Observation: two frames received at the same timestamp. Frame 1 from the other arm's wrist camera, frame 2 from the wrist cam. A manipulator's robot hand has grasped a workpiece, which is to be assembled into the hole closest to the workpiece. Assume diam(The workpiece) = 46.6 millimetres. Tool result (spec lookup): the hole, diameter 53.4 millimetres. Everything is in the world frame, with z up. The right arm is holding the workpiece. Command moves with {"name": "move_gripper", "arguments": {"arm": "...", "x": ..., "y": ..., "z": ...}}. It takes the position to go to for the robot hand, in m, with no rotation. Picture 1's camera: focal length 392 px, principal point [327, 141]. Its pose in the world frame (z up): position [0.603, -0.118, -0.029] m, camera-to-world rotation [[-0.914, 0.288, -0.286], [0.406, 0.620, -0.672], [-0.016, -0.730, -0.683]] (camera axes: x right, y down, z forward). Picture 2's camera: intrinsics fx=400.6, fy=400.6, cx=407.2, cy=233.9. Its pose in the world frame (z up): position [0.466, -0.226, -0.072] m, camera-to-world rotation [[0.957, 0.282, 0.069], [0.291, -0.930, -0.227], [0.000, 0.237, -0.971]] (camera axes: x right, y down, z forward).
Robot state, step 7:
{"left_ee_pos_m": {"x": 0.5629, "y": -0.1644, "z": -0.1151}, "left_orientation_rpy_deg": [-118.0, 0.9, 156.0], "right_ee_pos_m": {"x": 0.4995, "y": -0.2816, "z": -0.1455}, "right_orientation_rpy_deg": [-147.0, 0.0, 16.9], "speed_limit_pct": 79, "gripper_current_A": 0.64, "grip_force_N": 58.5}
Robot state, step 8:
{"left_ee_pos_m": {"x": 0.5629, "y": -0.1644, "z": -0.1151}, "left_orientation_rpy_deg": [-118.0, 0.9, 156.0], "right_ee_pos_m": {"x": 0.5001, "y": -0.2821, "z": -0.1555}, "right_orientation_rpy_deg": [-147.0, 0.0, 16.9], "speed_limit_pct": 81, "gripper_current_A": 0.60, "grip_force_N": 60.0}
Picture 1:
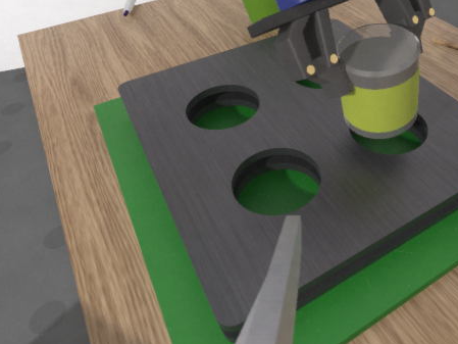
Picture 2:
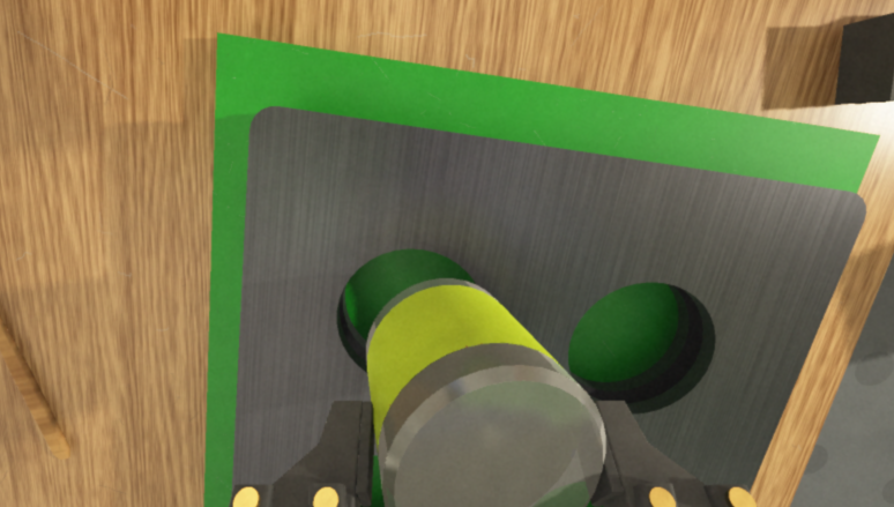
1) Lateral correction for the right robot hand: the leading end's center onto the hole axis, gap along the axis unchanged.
{"name": "move_gripper", "arguments": {"arm": "right", "x": 0.4915, "y": -0.2838, "z": -0.1555}}
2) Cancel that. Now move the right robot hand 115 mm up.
{"name": "move_gripper", "arguments": {"arm": "right", "x": 0.5001, "y": -0.2821, "z": -0.0405}}
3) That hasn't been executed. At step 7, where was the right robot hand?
{"x": 0.4995, "y": -0.2816, "z": -0.1455}
